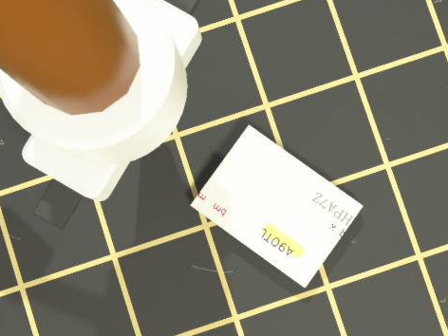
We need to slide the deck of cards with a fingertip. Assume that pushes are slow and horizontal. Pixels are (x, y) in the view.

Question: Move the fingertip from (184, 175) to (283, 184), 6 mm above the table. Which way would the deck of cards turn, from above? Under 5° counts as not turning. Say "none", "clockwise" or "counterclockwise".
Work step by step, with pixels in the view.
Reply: In the view, it goes mostly right.
The center of mass is at (276, 206).
The push's line passes above the center of mass.
Pushing right, above the center of mass, turns it clockwise.
Answer: clockwise
